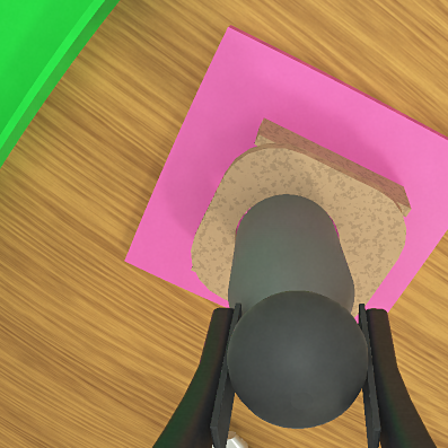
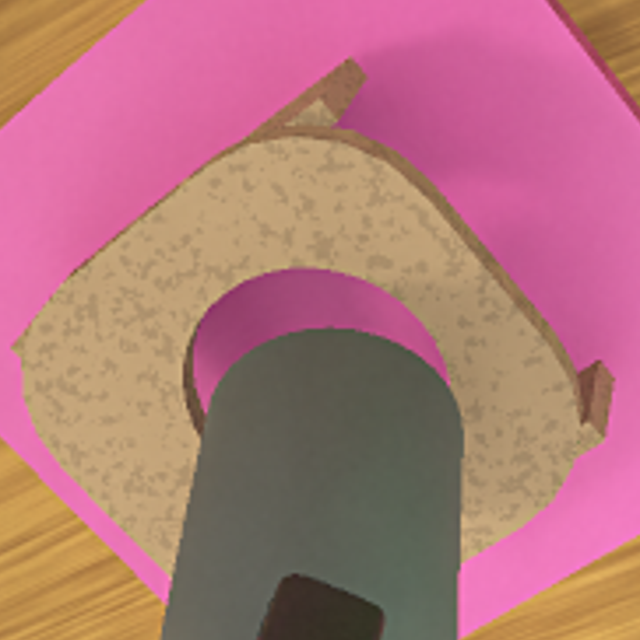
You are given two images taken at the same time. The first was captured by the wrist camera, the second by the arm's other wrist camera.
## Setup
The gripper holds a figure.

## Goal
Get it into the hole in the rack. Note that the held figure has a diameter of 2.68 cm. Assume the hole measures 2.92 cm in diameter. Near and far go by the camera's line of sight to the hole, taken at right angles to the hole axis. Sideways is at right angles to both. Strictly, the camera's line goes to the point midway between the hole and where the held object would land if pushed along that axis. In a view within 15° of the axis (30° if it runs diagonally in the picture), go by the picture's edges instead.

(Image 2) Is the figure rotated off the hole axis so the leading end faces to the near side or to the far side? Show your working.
Leading end at (334, 432)
20 mm back along its center line: (318, 560)
If it were straight, that would be at (291, 535)
The difference has a component of 14.1 px to the far side
At about 8.65 px/mm, that's 14.1 / 8.65 = 1.6 mm
Its rear end leans asin(1.6 / 20) = 5° that way, so its leading end points to the near side
Answer: near side
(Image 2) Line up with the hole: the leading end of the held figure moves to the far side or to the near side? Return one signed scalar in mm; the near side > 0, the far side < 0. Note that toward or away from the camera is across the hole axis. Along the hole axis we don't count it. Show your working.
Image 2: leading end at (334, 432), hole at (315, 393)
Image 1: leading end at (286, 242), hole at (286, 243)
Let g be the gap along the axis, d the offset away from image 2's camera, and s the offset to the right in image 2
s ≈ 3.5 mm
In image 2 it looks 2.8 mm out along the axis: 0.51 g + 0.86 d - 0.02 s = 2.8
In image 1 it looks -0.1 mm across the axis (right is positive): 0.99 d - 0.1 s = -0.1
Solving: g = 5.2 mm, d = 0.3 mm
Answer: 0.3
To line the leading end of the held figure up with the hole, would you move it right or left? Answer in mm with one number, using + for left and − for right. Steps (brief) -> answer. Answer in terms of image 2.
Leading end at (334, 432), hole at (315, 393)
Gap along the axis ≈ 5.2 mm
Pushed straight in, it lands at (344, 408)
Its miss has a component of 33.1 px right
Scale that way ≈ 9.39 px/mm
Offset = 33.1 / 9.39 = 3.5 mm
Answer: 3.5
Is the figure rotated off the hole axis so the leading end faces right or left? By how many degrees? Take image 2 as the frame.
left, 10°
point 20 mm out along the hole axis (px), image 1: (283, 284)
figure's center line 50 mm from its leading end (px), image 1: (295, 338)
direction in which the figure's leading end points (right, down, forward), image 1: [-0.08, -0.20, 0.98]
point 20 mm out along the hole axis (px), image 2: (270, 490)
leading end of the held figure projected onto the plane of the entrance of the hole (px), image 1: (287, 232)
